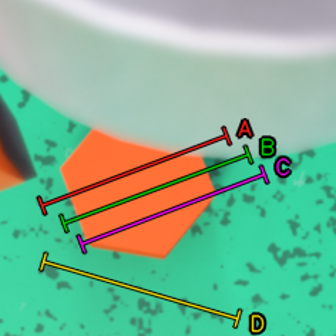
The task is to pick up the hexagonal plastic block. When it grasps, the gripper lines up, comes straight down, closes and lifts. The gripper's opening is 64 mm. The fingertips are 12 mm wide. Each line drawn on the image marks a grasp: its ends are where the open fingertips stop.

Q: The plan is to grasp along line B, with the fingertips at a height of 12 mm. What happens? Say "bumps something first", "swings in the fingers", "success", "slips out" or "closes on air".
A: success
